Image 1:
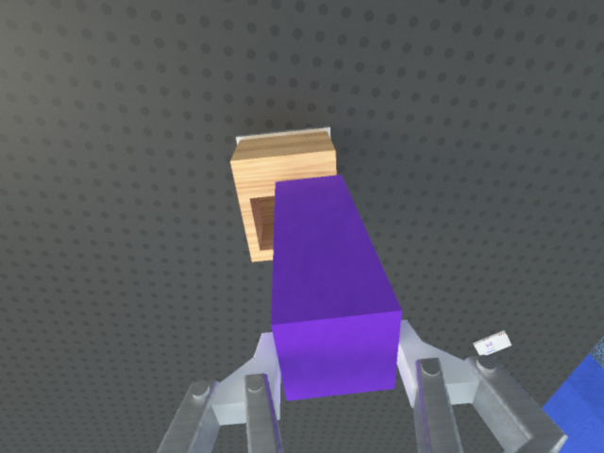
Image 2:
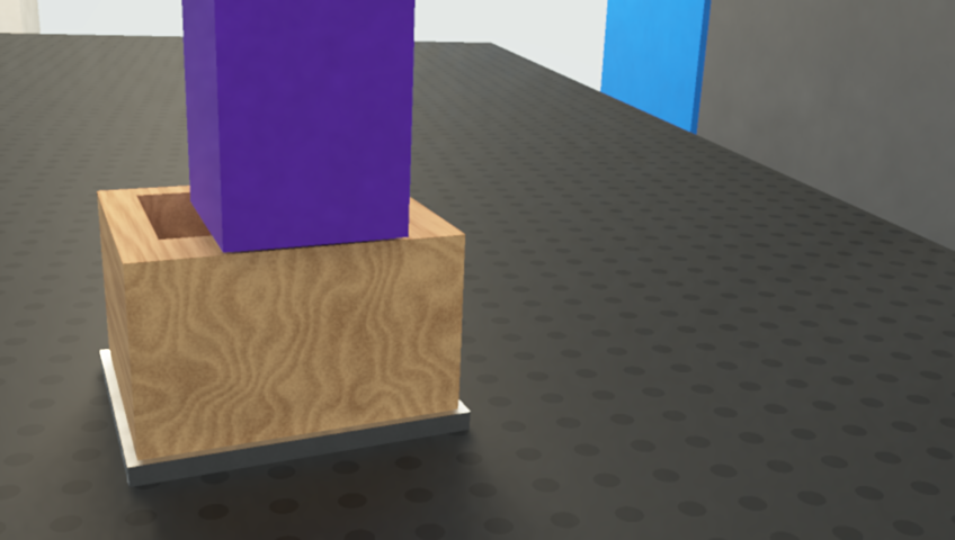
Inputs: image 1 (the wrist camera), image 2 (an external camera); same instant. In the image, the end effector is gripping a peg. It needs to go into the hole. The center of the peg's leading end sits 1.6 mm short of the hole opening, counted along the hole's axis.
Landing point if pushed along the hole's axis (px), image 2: (295, 225)
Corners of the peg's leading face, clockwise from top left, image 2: (190, 201), (353, 191), (408, 237), (222, 252)
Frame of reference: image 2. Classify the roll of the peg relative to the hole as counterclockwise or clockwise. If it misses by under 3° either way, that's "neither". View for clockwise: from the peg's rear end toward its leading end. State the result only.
neither
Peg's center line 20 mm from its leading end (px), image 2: (294, 123)
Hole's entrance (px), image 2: (234, 209)
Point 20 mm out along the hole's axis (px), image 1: (285, 241)
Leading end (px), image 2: (295, 218)
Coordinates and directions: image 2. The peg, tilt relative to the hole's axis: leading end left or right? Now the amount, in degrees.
0°
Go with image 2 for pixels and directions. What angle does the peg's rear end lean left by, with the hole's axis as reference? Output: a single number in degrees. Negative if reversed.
0
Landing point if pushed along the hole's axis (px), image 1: (310, 206)
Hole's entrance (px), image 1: (285, 222)
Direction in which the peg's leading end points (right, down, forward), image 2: [-0.05, 0.94, 0.33]
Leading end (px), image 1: (310, 207)
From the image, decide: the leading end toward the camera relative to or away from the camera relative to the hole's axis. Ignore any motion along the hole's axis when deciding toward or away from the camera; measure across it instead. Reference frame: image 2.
Toward
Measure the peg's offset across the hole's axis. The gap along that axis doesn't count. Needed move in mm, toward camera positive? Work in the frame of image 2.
-13.6 mm
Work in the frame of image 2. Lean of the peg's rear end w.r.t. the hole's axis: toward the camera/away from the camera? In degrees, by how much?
1° toward
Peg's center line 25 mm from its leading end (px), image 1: (314, 229)
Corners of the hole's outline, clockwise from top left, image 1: (249, 198), (313, 191), (317, 244), (259, 250)
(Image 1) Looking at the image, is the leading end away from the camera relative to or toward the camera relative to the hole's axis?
Toward
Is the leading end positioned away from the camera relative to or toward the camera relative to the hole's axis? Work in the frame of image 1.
Toward
